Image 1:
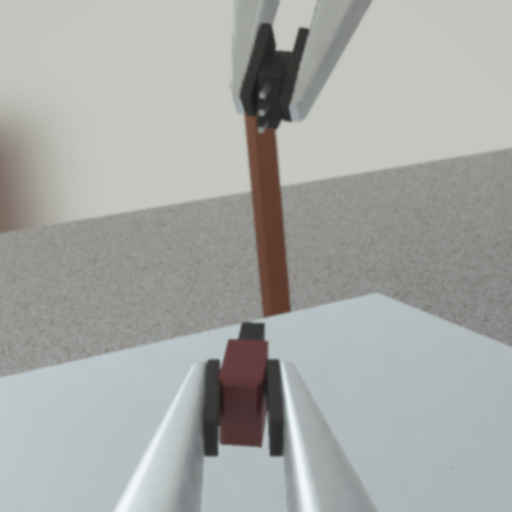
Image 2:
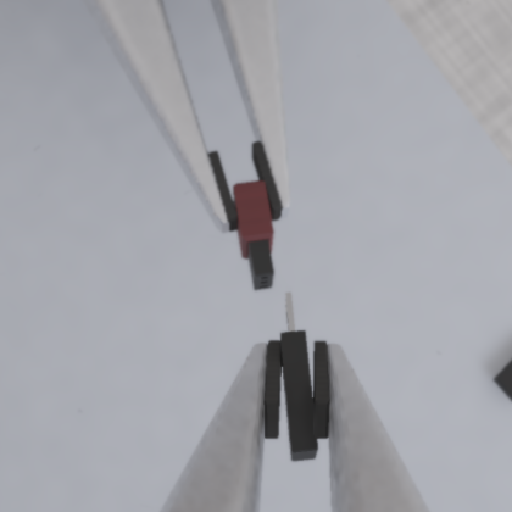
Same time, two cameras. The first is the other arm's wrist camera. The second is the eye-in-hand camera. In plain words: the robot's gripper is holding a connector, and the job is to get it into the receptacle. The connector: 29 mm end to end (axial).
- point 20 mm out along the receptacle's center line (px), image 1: (262, 300)

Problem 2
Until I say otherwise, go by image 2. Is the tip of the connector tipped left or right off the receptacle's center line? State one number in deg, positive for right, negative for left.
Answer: 4.5

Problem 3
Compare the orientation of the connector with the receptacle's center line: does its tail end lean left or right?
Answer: left
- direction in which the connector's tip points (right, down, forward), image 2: [-0.12, -0.93, 0.33]
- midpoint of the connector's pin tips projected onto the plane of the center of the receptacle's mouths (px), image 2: (271, 212)
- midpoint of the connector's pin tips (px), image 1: (261, 113)
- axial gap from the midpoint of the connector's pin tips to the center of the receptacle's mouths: 17.6 mm
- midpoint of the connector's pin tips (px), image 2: (288, 299)

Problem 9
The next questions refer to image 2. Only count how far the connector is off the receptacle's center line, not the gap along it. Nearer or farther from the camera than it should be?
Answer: nearer

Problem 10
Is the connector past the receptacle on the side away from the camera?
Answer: No
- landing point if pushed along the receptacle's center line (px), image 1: (252, 138)
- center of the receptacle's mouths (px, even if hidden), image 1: (253, 346)
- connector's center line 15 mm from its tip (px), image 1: (273, 92)
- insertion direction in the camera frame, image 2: [-0.20, -0.94, 0.29]

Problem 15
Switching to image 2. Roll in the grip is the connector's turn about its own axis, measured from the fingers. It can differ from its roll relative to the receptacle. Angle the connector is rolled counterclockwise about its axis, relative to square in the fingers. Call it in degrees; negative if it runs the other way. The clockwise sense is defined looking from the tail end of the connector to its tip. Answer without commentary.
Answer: -0.8

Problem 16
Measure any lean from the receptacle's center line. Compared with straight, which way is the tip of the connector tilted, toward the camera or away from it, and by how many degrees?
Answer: Away from the camera, 2.7°

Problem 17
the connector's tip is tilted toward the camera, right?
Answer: no
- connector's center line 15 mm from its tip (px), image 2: (296, 378)
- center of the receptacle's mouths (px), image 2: (264, 282)

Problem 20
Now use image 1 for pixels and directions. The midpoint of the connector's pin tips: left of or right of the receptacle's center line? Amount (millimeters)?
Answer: left, 9.6 mm

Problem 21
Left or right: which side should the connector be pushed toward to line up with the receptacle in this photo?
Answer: right
